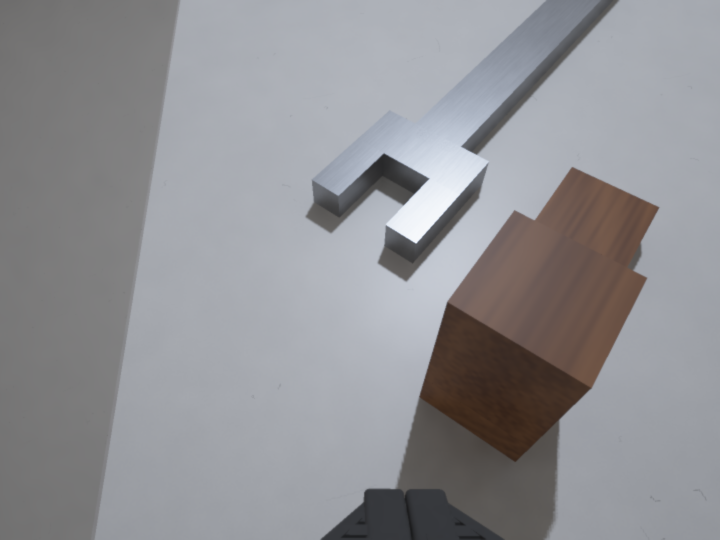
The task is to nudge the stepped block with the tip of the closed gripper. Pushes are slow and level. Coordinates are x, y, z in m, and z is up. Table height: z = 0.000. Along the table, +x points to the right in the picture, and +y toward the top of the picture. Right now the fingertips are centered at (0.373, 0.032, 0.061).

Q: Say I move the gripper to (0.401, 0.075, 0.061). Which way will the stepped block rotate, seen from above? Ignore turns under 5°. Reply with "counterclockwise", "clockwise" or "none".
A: none

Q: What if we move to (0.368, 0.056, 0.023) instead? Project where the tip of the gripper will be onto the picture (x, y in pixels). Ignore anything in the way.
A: (370, 454)

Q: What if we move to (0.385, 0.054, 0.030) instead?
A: (433, 453)
